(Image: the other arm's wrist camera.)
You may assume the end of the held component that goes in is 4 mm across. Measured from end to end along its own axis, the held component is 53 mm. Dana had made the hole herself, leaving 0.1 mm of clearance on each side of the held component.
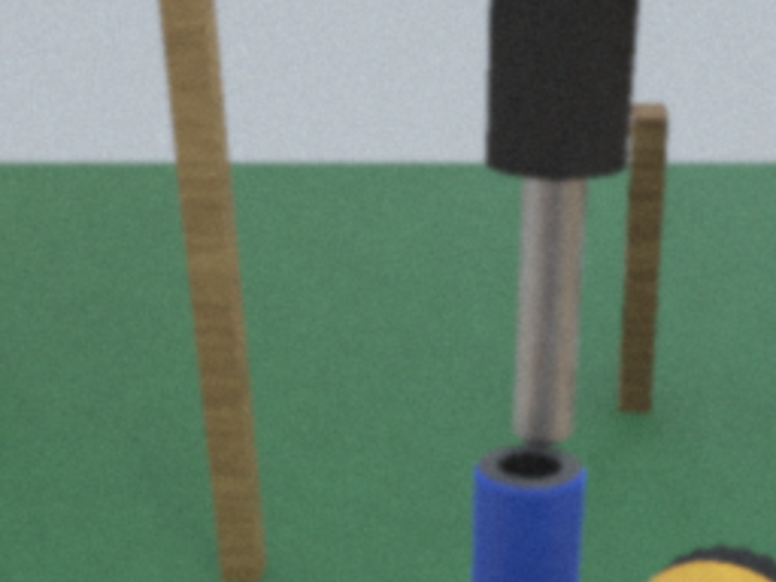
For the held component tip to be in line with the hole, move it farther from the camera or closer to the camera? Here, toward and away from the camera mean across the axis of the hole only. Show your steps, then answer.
Tip at (542, 437), hole at (529, 466)
Gap along the axis ≈ 0.6 mm
Pushed straight in, it lands at (542, 446)
Its miss has a component of 20.1 px farther from the camera
Scale that way ≈ 6.14 px/mm
Offset = 20.1 / 6.14 = 3.3 mm
Final answer: Closer
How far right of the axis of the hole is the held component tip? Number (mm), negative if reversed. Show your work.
Tip at (542, 437), hole at (529, 466)
Gap along the axis ≈ 0.6 mm
Pushed straight in, it lands at (542, 446)
Its miss has a component of 11.2 px right
Scale that way ≈ 15.11 px/mm
Offset = 11.2 / 15.11 = 0.7 mm
Final answer: +0.7
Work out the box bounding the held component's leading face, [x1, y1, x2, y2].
[521, 429, 563, 446]
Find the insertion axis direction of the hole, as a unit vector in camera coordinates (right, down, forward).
[0.00, 0.87, 0.50]
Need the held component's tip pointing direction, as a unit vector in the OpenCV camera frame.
[0.00, 0.87, 0.50]
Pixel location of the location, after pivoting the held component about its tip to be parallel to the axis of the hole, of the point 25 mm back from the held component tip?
(561, 40)
